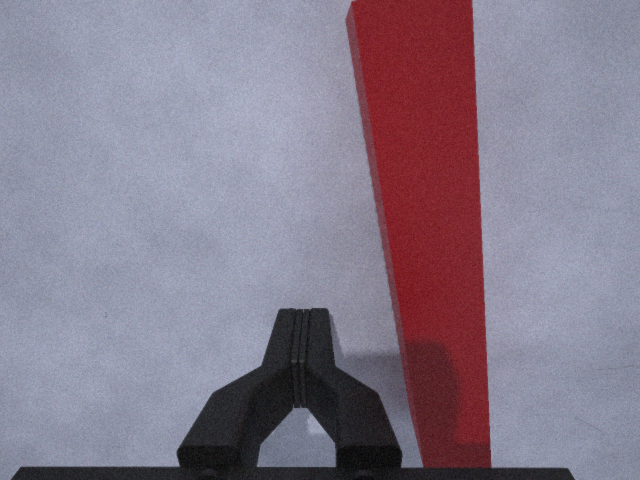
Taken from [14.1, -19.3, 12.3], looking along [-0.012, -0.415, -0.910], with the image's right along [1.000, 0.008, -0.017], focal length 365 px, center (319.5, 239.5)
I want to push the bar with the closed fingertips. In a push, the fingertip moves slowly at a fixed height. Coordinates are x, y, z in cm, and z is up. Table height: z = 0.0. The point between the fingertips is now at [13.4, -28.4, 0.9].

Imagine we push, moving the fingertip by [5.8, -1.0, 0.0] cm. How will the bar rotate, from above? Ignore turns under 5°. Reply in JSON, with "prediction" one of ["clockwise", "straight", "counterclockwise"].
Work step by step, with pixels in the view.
The push goes from [304, 330] to [449, 352].
In the view, it goes mostly right.
The center of mass is at [429, 277]. Projected to the push's height, it's at [424, 268].
The push's line passes below the center of mass.
Pushing right, below the center of mass, turns it counterclockwise.
Answer: {"prediction": "counterclockwise"}
